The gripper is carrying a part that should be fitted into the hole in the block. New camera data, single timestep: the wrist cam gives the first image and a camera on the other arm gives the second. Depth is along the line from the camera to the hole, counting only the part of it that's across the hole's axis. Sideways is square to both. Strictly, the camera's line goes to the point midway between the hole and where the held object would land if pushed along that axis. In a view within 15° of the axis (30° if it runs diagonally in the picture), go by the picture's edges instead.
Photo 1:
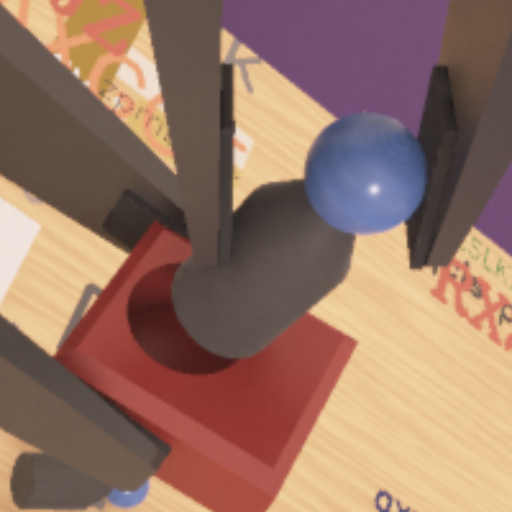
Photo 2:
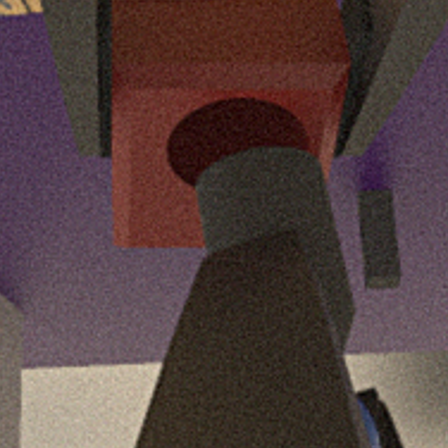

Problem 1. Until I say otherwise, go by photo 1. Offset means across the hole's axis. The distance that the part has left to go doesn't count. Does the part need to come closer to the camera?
Yes.
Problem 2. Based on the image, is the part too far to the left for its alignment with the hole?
No
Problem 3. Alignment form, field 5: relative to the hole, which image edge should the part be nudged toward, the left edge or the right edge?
Left edge
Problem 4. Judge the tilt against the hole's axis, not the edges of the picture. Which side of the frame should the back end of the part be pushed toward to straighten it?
Left
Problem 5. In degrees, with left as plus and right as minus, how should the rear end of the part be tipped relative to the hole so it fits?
+13.8°
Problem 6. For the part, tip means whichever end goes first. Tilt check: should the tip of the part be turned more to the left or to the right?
right
